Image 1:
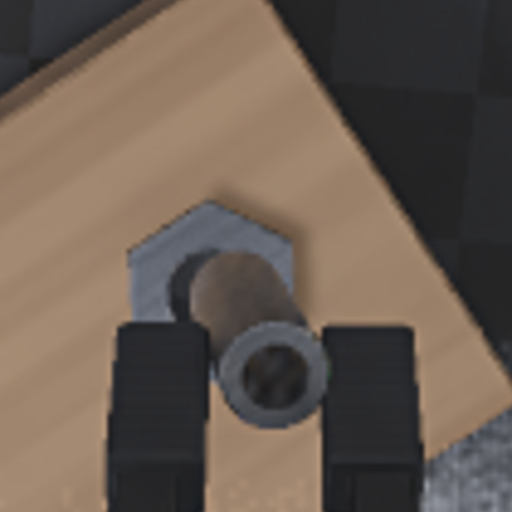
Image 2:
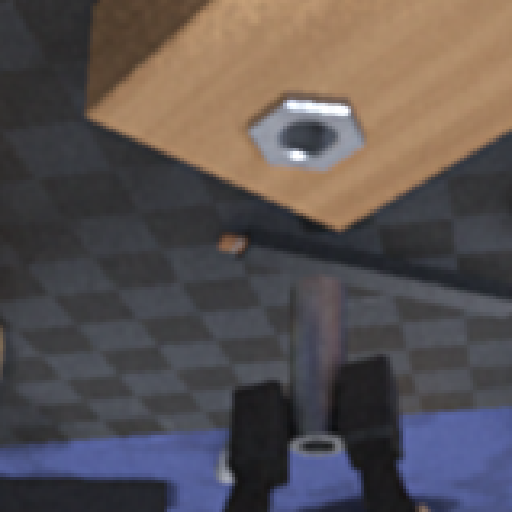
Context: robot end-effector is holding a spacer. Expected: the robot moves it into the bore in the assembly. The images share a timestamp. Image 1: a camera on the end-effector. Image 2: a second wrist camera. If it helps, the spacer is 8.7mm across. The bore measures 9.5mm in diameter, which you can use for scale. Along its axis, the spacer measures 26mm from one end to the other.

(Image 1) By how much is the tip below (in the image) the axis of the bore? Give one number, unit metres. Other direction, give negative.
-0.0051
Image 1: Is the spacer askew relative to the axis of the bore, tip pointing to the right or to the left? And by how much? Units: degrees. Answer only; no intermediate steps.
1.0° left
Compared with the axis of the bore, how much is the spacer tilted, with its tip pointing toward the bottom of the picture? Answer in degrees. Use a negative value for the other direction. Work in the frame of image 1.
-1.4
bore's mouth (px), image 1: (213, 295)
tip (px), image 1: (237, 298)
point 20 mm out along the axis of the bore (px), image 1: (232, 340)
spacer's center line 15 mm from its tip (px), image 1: (257, 340)
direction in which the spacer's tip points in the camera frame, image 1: [-0.11, -0.23, 0.97]
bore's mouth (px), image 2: (307, 140)
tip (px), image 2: (318, 289)
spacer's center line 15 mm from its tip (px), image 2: (318, 376)
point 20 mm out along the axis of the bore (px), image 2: (309, 247)
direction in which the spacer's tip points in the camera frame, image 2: [0.01, -0.90, 0.43]
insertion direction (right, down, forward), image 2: [-0.01, -0.91, 0.42]
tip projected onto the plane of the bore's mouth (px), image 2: (315, 157)
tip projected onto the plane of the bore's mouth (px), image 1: (213, 247)
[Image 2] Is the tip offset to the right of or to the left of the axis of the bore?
right
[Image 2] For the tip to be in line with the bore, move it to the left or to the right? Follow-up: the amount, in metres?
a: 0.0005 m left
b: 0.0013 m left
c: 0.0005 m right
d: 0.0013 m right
b
